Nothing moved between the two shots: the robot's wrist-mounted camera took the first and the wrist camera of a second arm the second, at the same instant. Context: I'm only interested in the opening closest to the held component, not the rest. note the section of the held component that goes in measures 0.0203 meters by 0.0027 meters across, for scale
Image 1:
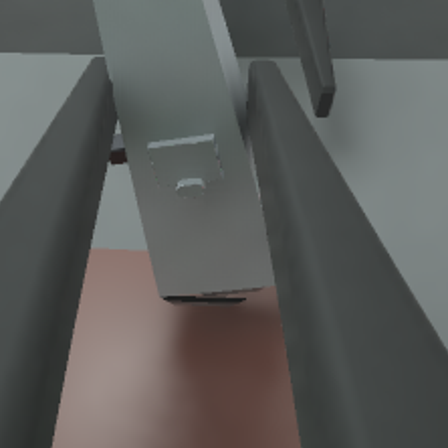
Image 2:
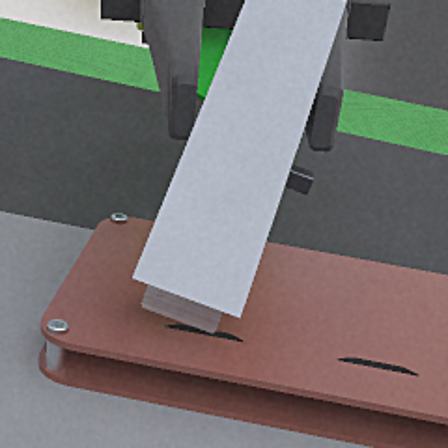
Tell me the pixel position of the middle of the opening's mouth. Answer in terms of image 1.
(202, 301)

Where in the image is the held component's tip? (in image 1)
(232, 290)

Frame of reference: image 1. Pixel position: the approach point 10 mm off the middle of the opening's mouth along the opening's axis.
(200, 268)

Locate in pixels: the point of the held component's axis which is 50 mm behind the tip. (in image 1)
(185, 111)

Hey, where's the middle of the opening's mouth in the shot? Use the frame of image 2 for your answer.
(204, 331)

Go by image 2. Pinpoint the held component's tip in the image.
(178, 318)

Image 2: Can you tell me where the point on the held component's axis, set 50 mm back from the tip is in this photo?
(249, 127)

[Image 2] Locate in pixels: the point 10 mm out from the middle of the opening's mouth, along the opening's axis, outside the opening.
(211, 296)

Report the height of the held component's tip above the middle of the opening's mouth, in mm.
2.8 mm

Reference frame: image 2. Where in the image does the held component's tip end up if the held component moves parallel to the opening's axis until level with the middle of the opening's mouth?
(176, 328)

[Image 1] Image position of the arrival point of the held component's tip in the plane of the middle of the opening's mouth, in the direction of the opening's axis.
(232, 299)

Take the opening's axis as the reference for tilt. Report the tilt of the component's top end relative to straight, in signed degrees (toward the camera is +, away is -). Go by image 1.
+3°

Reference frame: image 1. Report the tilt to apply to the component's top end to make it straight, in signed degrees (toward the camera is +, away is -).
-3°

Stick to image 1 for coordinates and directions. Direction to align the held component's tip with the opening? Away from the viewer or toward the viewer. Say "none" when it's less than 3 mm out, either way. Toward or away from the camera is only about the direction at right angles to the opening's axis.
none

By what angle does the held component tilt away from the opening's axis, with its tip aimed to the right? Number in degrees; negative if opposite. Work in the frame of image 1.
+10

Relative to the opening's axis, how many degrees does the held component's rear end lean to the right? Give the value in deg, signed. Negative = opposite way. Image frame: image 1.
-10

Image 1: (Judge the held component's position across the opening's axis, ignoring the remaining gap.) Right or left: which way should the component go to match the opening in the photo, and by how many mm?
Left, 7.3 mm

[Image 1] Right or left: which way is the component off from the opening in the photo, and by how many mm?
Right, 7.3 mm

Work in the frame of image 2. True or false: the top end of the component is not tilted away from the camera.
False

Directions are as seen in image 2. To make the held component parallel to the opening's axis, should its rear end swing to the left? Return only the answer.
yes

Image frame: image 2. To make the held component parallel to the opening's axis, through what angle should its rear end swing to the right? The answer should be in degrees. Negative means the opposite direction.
-10
